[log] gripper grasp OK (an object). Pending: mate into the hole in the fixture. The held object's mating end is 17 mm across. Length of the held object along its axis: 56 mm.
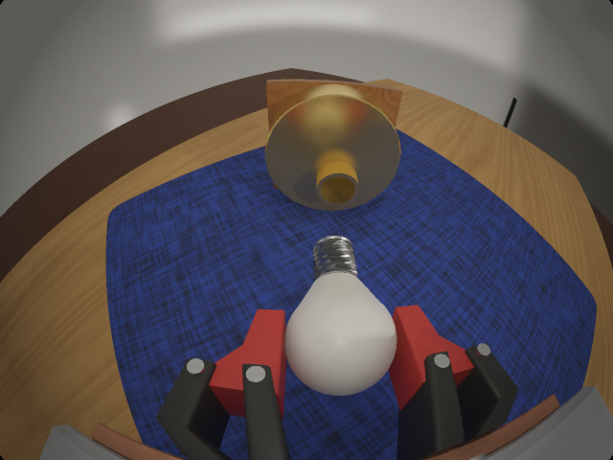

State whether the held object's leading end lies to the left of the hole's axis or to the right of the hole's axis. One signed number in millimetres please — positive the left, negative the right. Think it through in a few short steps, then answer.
Leading end at (333, 247), hole at (338, 190)
Gap along the axis ≈ 37.1 mm
Pushed straight in, it lands at (329, 190)
Its miss has a component of 8.4 px to the left
Scale that way ≈ 1.94 px/mm
Offset = 8.4 / 1.94 = 4.3 mm
So: 4.3

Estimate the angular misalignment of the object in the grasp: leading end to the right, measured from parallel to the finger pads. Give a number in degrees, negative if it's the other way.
0

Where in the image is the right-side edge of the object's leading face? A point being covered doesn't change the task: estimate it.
(352, 245)

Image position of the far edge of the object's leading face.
(334, 258)

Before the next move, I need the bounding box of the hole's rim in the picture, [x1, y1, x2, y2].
[320, 176, 355, 203]

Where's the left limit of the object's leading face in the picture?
(314, 249)

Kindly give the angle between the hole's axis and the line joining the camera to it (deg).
39°

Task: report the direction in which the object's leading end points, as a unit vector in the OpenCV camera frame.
[0.00, -0.75, 0.66]

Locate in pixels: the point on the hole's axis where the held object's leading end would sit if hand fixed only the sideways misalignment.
(343, 248)
